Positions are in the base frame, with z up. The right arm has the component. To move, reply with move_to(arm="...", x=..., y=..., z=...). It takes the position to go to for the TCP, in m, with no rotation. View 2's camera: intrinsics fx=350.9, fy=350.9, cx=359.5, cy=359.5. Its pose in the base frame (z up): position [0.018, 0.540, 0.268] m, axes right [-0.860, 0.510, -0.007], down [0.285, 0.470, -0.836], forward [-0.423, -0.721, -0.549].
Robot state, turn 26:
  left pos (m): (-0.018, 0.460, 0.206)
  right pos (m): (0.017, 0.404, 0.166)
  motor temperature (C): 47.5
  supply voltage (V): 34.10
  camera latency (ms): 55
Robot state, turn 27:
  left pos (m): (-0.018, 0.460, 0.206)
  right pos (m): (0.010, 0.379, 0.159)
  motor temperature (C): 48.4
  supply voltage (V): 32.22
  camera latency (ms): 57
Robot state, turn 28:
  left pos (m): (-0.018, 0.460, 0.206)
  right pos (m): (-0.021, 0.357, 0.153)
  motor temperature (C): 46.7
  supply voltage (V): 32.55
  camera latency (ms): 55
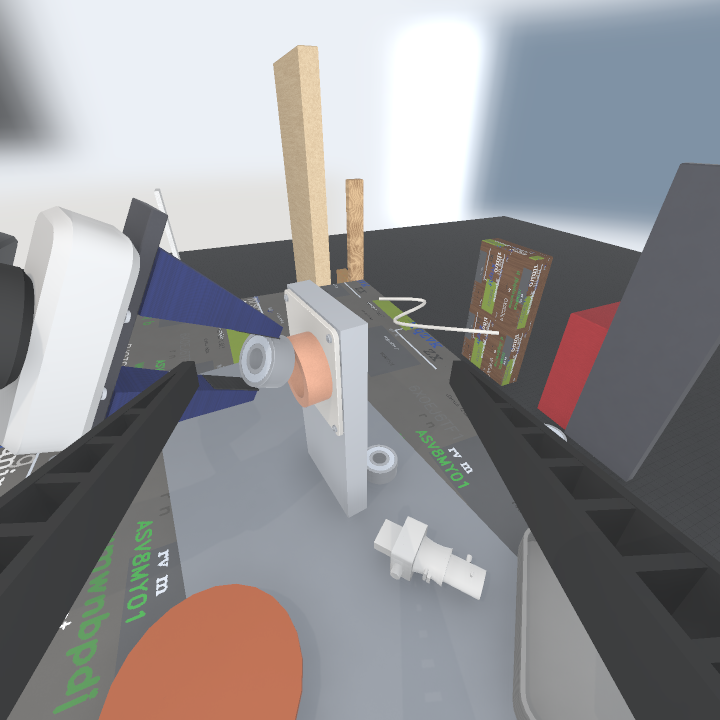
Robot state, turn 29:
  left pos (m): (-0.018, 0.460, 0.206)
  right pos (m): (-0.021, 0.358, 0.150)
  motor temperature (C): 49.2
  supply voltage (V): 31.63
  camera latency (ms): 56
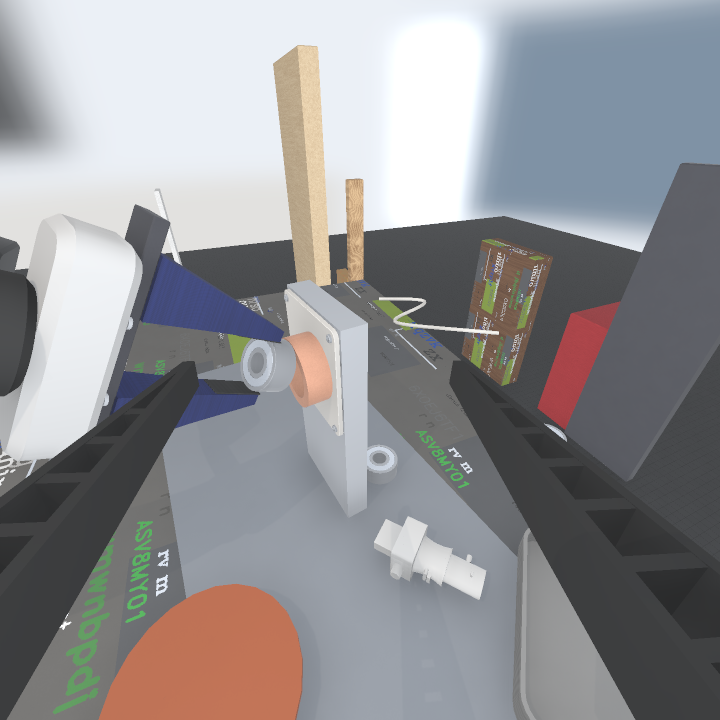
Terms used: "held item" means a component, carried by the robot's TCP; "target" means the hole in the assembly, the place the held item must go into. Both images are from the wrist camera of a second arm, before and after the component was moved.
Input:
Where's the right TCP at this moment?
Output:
(-0.021, 0.358, 0.150)
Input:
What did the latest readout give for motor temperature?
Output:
49.2 C
